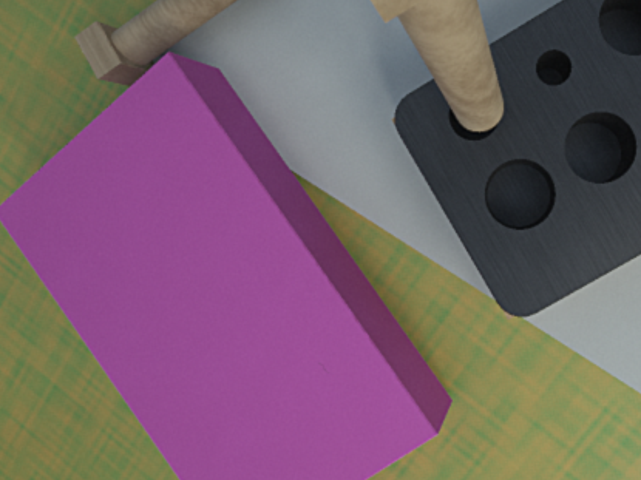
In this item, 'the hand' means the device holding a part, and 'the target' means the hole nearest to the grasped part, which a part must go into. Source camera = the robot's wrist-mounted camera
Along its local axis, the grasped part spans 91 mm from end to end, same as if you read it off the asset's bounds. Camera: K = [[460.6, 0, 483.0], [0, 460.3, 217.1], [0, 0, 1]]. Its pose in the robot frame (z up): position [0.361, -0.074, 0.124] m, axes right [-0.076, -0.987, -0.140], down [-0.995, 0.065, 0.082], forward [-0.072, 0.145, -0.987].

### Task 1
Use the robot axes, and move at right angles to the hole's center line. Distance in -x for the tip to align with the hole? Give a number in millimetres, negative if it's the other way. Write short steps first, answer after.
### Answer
Move right ≈ -1.9 mm, along [-0.07, -0.99, -0.09]
Move down in the image ≈ 2.2 mm, along [-1.00, 0.07, 0.05]
x: -1.9 × -0.07 + 2.2 × -1.0 = -2.1 mm
So: 2.1

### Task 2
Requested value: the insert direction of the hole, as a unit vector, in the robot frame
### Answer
[-0.05, 0.09, -0.99]

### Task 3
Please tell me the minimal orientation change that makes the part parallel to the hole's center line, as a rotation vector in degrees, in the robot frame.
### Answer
[4, -8, -1]

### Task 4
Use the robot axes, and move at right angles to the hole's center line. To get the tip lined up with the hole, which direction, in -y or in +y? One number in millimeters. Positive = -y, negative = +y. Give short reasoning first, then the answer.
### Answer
Move right ≈ -1.9 mm, along [-0.07, -0.99, -0.09]
Move down in the image ≈ 2.2 mm, along [-1.00, 0.07, 0.05]
y: -1.9 × -0.99 + 2.2 × 0.07 = 2.0 mm
So: -2.0

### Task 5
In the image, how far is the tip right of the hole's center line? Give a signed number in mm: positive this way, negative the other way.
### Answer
1.9

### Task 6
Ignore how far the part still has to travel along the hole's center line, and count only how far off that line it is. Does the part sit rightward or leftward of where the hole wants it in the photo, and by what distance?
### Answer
Rightward, 1.9 mm

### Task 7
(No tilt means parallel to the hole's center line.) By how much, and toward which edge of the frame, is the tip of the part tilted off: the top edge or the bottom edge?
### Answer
8° toward the bottom edge

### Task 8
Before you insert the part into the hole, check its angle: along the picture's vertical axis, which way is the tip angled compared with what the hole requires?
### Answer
Down

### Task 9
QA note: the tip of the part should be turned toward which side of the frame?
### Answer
Left

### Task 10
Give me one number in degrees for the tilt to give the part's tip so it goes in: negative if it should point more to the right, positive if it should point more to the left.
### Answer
+5°

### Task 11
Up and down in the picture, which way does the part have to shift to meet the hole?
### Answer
Down

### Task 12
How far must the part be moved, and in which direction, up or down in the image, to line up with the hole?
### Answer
2.2 mm down

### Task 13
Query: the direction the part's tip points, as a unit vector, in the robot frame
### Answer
[-0.19, 0.02, -0.98]

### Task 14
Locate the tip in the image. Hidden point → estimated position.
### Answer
(479, 107)

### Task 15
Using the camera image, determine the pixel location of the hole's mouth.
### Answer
(474, 115)

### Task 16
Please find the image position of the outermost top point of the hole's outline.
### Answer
(474, 89)

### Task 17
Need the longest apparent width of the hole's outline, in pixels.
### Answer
51 px

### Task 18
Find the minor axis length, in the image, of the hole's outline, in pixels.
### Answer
50 px

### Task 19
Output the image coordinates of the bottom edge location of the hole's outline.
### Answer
(474, 140)

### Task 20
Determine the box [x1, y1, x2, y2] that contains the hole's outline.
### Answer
[449, 90, 499, 140]

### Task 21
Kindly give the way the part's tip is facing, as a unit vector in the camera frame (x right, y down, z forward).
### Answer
[0.13, 0.11, 0.98]

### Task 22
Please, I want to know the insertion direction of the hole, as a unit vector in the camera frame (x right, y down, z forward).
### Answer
[0.05, -0.03, 1.00]

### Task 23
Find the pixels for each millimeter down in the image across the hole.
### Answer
3.0

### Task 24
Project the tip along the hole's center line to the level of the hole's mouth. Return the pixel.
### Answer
(479, 108)

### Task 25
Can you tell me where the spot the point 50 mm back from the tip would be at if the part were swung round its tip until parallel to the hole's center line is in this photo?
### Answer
(466, 60)
